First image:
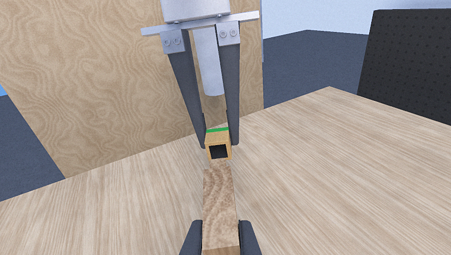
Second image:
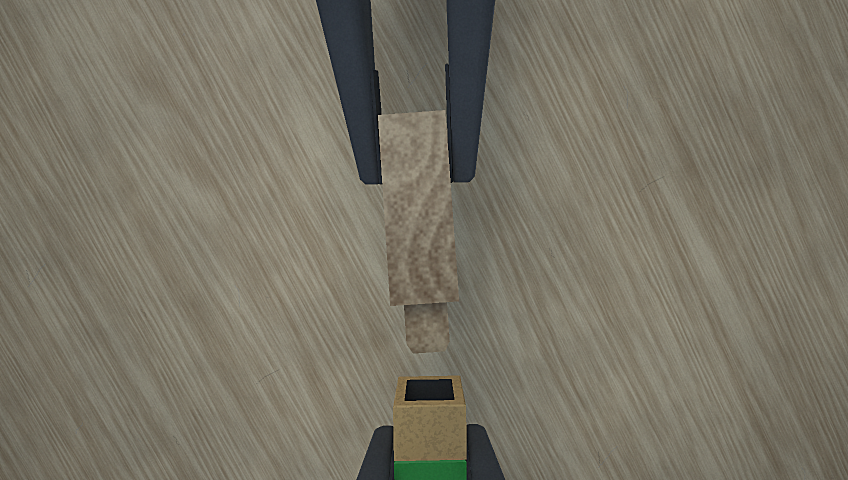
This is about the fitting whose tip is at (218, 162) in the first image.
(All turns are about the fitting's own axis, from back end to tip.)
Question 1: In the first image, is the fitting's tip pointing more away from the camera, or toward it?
away
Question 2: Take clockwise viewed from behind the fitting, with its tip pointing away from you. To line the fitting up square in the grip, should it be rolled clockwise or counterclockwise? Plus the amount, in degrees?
clockwise, 8 deg
